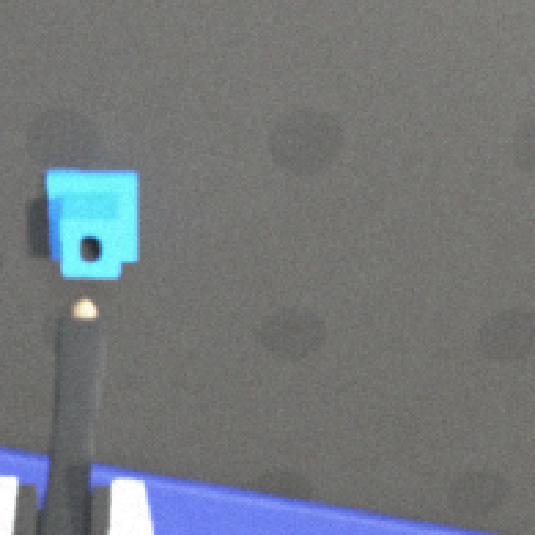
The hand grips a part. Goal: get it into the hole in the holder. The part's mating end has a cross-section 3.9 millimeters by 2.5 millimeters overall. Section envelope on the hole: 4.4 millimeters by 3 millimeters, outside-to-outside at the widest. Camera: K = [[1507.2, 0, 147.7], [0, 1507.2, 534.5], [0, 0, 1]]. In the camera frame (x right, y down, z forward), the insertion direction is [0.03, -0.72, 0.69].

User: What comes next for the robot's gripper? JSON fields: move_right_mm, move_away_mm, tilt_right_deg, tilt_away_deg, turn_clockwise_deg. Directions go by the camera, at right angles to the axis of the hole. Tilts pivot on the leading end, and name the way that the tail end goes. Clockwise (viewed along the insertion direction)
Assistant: {"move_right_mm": 0.0, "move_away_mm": 0.0, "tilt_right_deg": 0, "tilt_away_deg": 0, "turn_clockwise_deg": 0}
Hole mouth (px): (90, 249)
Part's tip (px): (84, 309)
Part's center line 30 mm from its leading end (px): (68, 489)
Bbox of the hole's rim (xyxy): [78, 234, 102, 263]
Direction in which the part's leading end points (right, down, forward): [0.03, -0.72, 0.69]
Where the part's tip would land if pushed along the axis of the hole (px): (90, 249)
